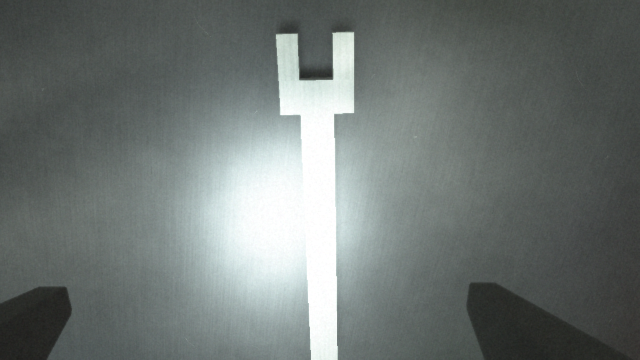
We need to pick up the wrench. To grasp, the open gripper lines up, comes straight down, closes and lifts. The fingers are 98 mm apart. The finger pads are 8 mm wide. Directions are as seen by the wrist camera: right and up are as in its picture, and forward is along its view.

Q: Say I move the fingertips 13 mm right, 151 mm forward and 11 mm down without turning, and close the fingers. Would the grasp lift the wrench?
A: Yes
